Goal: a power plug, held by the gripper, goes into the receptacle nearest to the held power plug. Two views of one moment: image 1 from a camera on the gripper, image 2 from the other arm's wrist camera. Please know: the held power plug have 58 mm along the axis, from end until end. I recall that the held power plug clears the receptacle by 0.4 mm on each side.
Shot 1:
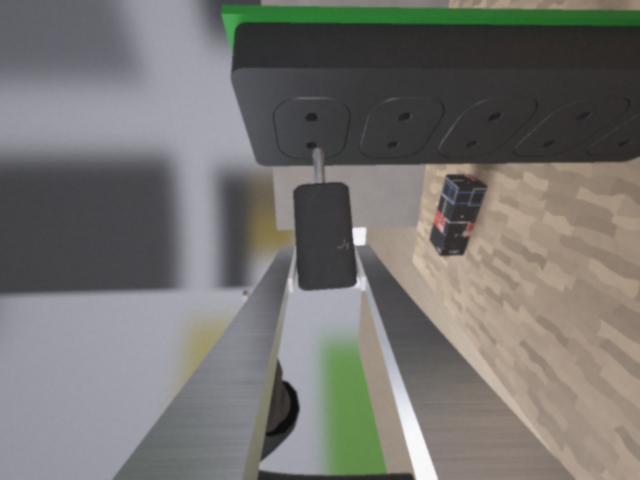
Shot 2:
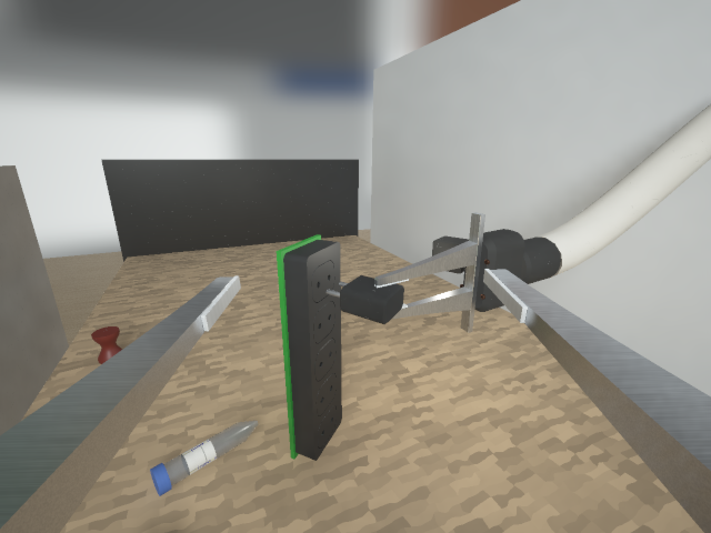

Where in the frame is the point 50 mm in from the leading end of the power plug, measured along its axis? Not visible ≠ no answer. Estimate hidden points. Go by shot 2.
(385, 302)
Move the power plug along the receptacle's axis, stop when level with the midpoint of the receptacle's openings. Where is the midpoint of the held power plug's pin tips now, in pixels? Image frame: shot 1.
(317, 138)
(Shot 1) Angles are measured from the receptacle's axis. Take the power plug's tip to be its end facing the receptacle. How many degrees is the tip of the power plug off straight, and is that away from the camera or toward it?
7°, toward the camera
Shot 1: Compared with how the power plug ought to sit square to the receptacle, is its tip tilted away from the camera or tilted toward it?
Toward it
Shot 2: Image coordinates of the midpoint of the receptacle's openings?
(323, 281)
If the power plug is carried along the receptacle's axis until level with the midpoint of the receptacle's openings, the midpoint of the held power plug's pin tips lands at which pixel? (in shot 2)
(321, 285)
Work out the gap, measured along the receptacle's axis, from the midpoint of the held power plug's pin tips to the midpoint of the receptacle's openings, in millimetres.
11.7 mm
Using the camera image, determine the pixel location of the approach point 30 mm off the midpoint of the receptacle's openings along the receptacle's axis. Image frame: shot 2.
(354, 286)
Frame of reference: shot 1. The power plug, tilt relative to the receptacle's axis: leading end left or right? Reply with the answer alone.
left
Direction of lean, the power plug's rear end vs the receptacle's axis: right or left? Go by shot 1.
right
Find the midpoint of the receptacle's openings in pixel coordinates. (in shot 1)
(311, 132)
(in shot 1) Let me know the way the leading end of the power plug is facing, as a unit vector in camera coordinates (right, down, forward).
[-0.07, -0.98, 0.19]
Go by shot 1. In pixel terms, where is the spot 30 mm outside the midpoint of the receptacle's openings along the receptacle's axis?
(313, 191)
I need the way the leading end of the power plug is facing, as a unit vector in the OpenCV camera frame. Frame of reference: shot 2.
[-0.86, -0.20, 0.48]
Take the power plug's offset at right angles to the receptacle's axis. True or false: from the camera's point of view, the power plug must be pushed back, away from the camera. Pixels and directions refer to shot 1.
False
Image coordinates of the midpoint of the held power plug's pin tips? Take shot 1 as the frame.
(318, 160)
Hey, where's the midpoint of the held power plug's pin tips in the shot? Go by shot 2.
(333, 287)
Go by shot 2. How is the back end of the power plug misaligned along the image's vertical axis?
Tilted down
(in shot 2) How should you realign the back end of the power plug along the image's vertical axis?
Tilt it up
